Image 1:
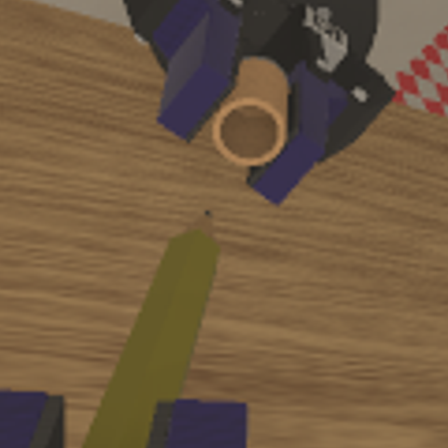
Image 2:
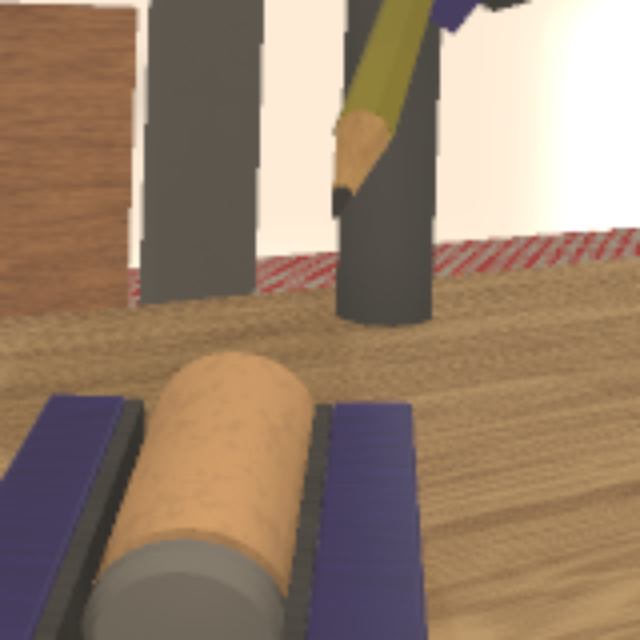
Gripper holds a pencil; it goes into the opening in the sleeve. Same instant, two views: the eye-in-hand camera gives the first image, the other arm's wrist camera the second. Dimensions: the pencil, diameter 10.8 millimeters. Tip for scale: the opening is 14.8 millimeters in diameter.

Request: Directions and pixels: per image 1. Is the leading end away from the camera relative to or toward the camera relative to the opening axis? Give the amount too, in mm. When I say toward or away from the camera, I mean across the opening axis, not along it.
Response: toward, 3.8 mm

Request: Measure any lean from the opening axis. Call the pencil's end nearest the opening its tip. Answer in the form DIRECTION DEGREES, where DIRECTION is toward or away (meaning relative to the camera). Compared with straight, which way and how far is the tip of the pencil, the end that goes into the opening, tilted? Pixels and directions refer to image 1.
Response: away 10.1
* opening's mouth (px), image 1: x=249, y=132
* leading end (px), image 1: x=208, y=212
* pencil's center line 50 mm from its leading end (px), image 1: x=173, y=311
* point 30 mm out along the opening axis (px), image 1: x=241, y=188
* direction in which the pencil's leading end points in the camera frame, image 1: [0.02, -0.15, 0.99]
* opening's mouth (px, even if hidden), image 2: x=237, y=424
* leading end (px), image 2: x=334, y=216
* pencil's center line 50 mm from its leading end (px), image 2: x=385, y=67
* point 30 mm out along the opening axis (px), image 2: x=270, y=286
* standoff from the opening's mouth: 50.2 mm
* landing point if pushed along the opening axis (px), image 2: x=302, y=422
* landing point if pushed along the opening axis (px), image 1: x=227, y=114
